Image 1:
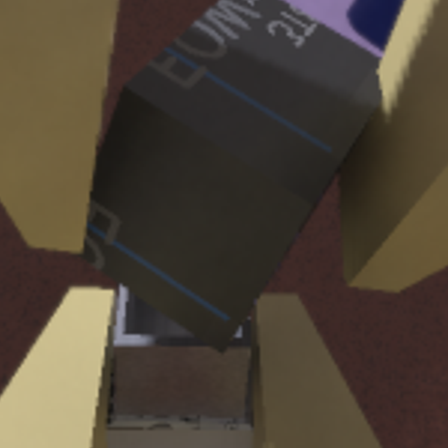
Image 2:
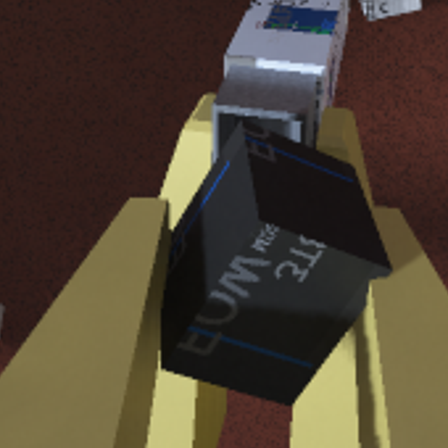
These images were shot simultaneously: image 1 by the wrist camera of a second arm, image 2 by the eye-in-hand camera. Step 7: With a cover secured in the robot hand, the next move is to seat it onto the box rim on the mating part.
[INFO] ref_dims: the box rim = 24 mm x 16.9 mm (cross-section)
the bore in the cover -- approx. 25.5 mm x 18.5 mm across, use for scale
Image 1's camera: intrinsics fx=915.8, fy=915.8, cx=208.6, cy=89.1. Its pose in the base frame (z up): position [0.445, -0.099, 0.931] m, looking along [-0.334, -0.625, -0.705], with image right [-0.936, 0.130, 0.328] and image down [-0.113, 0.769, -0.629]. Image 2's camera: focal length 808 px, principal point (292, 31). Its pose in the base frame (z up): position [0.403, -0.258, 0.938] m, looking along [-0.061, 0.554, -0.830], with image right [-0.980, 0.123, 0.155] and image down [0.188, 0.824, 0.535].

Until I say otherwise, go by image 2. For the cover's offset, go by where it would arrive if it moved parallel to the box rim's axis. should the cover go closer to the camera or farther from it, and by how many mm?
closer to the camera, 1 mm
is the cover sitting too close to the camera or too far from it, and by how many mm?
too far from the camera, 1 mm
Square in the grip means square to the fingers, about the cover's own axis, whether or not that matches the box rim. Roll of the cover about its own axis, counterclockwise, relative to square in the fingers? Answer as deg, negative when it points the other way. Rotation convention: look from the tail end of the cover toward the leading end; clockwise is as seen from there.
-27
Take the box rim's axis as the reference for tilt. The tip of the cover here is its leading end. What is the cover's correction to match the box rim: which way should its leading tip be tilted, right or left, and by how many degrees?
Right, 16 degrees
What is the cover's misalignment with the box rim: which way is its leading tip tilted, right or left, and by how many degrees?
Left, 16 degrees
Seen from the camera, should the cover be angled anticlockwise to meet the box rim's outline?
Yes
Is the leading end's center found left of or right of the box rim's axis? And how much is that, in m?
0.002 m right
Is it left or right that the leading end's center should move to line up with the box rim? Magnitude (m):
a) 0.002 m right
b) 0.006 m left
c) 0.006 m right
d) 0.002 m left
d
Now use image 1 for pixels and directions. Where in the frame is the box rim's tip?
(185, 269)
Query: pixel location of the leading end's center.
(199, 228)
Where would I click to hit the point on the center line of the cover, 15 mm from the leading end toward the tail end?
(239, 147)
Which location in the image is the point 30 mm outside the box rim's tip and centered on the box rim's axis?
(190, 98)
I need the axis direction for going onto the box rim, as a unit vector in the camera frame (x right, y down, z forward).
[-0.04, 0.77, 0.64]
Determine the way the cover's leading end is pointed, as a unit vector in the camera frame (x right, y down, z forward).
[-0.32, 0.72, 0.62]
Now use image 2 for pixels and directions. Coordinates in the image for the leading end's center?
(256, 206)
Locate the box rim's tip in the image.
(257, 167)
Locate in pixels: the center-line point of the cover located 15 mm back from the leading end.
(266, 266)
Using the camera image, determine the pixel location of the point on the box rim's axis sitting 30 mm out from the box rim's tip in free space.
(221, 279)
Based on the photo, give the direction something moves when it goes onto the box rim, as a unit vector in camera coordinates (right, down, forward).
[0.14, -0.40, 0.91]
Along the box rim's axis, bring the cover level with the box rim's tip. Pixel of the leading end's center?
(265, 174)
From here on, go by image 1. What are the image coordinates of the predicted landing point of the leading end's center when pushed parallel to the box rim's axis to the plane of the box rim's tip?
(197, 277)
